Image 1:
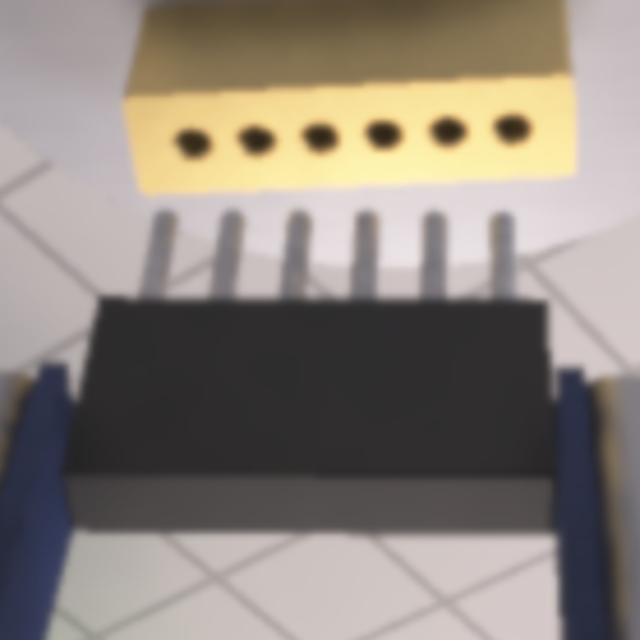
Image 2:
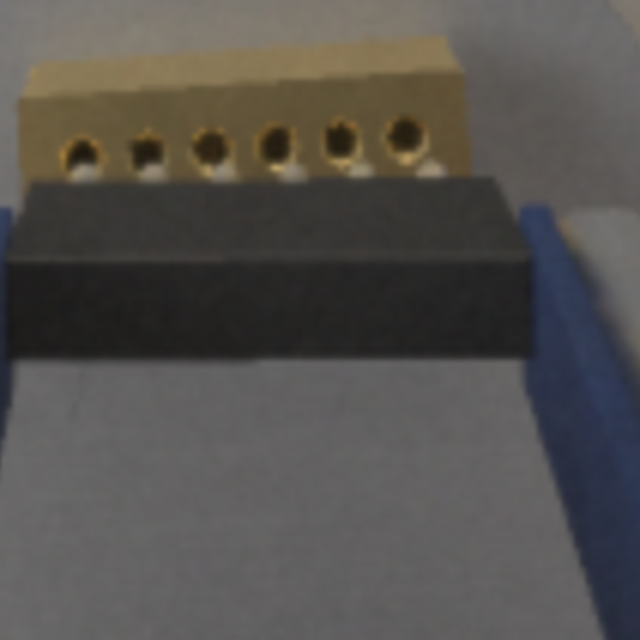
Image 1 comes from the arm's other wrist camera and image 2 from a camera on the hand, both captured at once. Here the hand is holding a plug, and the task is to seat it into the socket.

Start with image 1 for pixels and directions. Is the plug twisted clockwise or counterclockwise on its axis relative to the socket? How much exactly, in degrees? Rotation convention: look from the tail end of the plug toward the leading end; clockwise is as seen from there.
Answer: 3° clockwise
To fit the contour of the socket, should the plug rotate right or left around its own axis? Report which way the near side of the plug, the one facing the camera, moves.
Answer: Left
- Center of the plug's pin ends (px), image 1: (333, 219)
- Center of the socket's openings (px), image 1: (351, 137)
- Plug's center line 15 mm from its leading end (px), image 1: (321, 361)
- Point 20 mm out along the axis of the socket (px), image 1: (340, 312)
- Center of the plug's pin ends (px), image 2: (258, 177)
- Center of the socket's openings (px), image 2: (244, 149)
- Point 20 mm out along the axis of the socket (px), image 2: (246, 227)
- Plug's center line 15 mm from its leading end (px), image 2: (264, 240)
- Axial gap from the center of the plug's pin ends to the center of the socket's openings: 9 mm
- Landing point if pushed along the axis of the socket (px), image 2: (256, 143)
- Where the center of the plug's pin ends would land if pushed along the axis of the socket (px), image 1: (339, 141)
